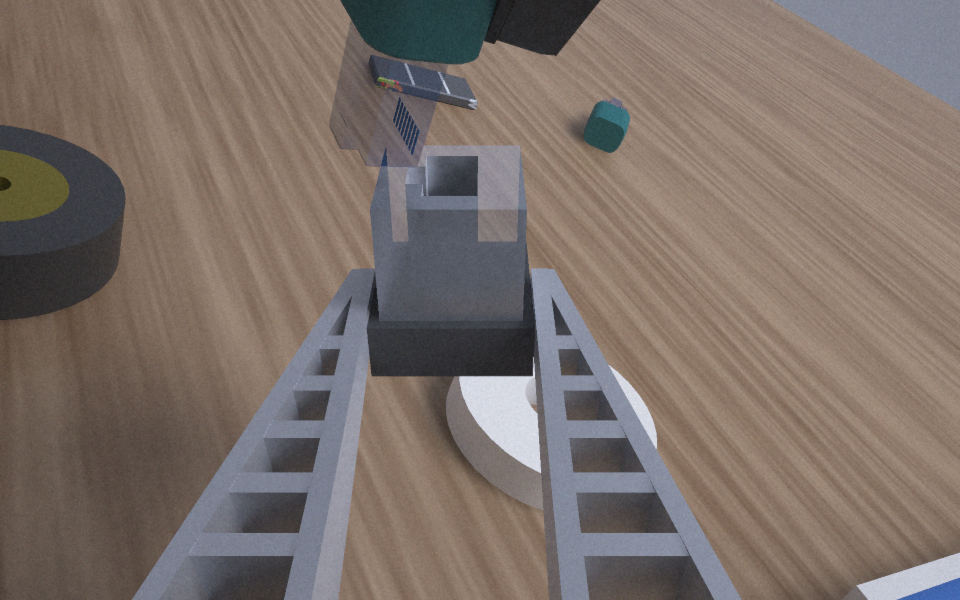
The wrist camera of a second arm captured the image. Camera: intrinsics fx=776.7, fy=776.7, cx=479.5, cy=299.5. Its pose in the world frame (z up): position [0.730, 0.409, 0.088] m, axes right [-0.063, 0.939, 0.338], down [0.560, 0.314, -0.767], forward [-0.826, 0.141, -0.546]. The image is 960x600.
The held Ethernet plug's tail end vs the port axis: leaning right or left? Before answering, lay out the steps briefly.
Tip at [376, 139]
10 mm back along its center line: [395, 66]
If it were straight, that would be at [370, 58]
The difference has a component of 25.1 px right
At about 8.69 px/mm, that's 25.1 / 8.69 = 2.9 mm
Its tail end leans asin(2.9 / 10) = 17° that way, so its tip points left
Answer: Right
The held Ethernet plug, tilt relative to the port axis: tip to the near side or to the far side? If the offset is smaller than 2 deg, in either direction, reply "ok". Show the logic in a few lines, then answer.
If it were straight, the held Ethernet plug would be seen about 68° from end-on
It's seen about 59° from end-on
Its tail end leans 68 - 59 = 9° to the near side, so its tip points to the far side
Answer: Far side
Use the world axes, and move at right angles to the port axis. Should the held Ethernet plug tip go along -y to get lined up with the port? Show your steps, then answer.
Move right ≈ 9.0 mm, along [-0.15, 0.93, 0.33]
Move to the far side ≈ -0.7 mm, along [-0.99, -0.14, -0.05]
y: 9.0 × 0.93 + -0.7 × -0.14 = 8.5 mm
Answer: No
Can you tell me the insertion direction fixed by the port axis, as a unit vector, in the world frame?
[0.00, 0.34, -0.94]
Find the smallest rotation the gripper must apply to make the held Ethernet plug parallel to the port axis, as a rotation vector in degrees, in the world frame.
[18, -6, -2]
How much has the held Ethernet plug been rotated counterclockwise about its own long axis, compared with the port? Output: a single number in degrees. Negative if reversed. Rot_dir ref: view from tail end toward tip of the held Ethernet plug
+25
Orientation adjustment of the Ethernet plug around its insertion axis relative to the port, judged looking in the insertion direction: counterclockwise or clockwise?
clockwise
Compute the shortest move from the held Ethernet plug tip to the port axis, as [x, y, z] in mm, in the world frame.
[-0.7, 8.5, 3.1]
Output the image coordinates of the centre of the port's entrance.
[450, 174]
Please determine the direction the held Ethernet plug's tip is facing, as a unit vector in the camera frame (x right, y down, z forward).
[-0.30, 0.71, 0.64]
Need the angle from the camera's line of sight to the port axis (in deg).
65 deg
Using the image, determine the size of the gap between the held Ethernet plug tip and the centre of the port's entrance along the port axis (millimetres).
4.7 mm
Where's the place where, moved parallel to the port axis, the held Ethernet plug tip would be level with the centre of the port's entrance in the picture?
[379, 175]
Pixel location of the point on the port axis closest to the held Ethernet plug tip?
[450, 139]
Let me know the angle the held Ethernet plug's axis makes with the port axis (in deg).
19 deg
